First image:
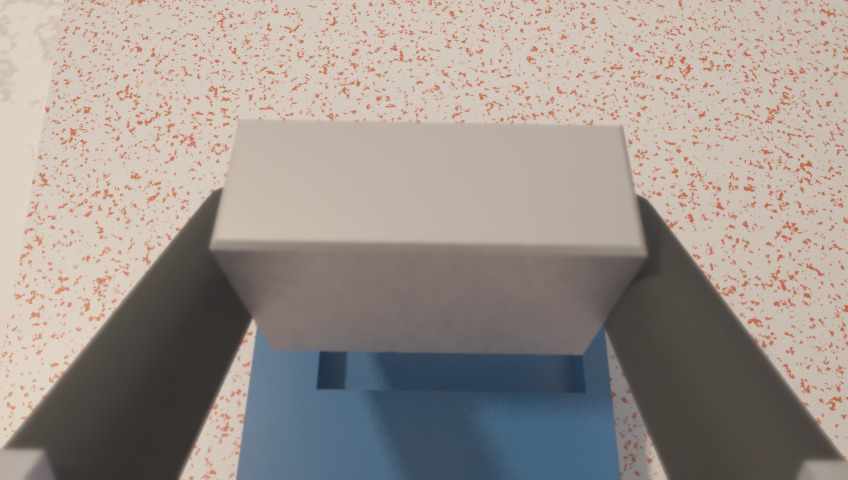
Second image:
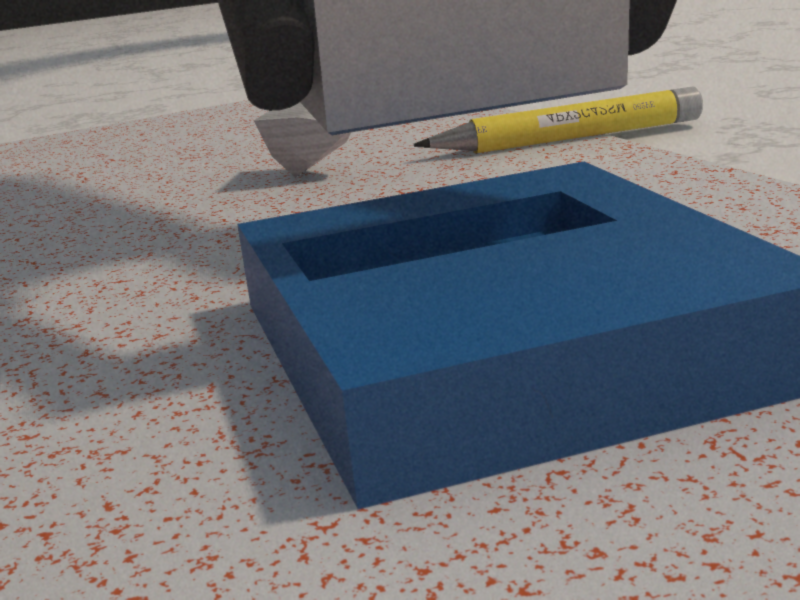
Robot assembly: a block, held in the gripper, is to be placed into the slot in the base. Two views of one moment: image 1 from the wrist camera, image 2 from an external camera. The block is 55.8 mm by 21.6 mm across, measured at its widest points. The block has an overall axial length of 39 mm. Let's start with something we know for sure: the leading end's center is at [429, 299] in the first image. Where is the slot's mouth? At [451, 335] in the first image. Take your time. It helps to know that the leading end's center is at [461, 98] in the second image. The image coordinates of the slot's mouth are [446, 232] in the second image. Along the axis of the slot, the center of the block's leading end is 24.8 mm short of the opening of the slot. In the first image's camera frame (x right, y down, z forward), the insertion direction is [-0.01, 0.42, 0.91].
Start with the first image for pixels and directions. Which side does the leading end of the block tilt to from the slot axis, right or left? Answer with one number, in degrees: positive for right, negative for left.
1
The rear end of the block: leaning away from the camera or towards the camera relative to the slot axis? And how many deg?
Away, 6°
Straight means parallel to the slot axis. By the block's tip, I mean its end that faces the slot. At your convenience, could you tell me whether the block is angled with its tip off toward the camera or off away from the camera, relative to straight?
Toward
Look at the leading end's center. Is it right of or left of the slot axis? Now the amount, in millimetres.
Left, 5.2 mm
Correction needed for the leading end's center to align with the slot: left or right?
Right
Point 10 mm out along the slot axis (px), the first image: [453, 323]
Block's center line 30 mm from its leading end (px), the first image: [429, 215]
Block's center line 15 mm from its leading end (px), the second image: [457, 15]
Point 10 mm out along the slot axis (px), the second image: [441, 181]
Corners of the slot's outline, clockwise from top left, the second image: [281, 243], [560, 191], [617, 220], [309, 281]
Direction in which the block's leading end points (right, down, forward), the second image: [0.07, 0.90, 0.44]
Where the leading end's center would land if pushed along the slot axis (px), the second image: [471, 227]
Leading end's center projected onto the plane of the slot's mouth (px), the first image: [428, 335]
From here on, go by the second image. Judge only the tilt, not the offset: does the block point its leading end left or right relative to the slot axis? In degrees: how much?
Left, 2°
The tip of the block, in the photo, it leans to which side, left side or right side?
left
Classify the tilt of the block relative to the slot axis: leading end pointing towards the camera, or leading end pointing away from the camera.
Away
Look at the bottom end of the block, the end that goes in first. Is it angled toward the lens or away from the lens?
away
